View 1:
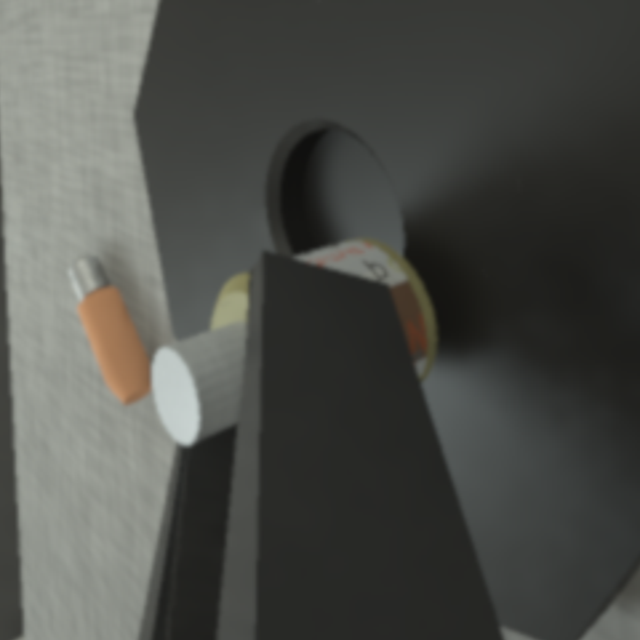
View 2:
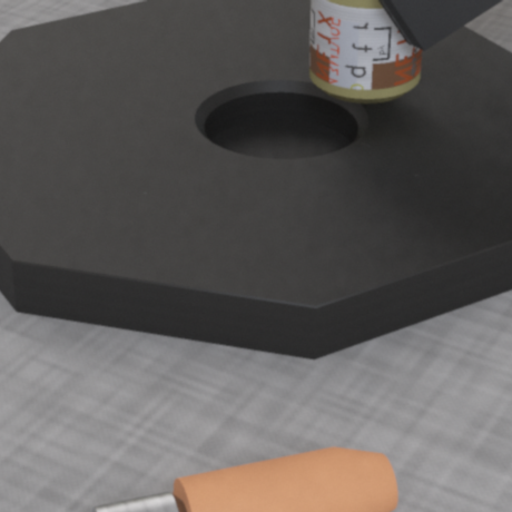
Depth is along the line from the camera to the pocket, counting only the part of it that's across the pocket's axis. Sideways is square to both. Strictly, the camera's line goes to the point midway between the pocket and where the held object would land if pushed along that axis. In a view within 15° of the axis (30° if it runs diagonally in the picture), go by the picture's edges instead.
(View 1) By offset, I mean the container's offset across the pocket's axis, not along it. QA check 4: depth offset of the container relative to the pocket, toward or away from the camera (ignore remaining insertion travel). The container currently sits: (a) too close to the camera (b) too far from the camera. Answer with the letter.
a

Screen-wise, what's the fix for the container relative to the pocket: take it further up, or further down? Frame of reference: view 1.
Take it further up on the screen.
